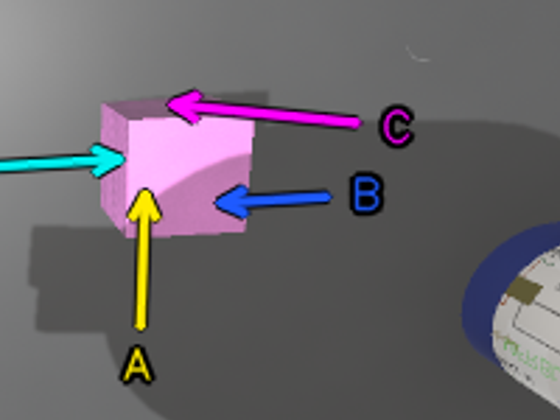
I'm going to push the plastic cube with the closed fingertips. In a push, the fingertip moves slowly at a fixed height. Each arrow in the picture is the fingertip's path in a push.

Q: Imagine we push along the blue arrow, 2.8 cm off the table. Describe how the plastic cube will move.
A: It slides, and turns clockwise by about 5° (seen from above).

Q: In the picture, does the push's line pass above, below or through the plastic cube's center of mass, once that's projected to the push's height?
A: Below it

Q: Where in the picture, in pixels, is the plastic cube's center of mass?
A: (169, 163)
